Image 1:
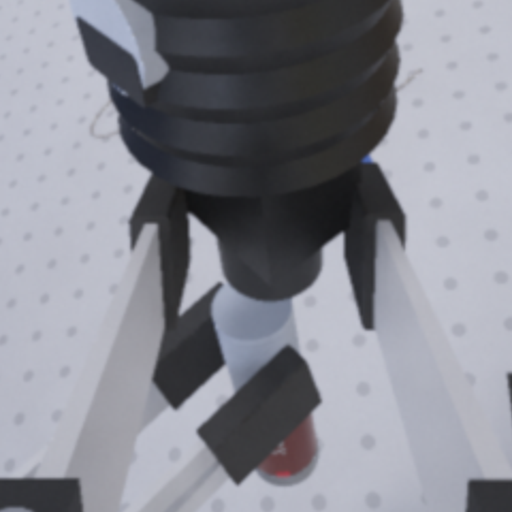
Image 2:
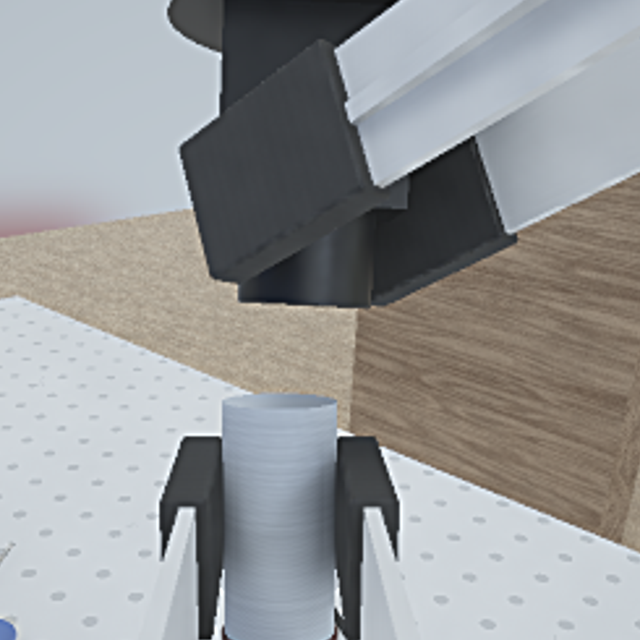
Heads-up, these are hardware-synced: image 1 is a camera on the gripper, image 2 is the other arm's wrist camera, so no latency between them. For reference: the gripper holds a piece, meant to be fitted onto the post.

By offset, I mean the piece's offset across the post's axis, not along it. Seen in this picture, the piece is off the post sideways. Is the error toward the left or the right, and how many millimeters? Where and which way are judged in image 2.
Toward the right, 4.7 mm

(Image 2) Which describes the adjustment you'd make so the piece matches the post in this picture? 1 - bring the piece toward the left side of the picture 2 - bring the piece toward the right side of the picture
1

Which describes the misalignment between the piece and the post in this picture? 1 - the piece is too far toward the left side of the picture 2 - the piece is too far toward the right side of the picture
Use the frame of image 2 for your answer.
2

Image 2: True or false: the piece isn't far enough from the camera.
False

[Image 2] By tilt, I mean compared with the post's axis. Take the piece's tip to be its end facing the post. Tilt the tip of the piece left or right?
Right

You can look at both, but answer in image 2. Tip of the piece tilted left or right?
Left
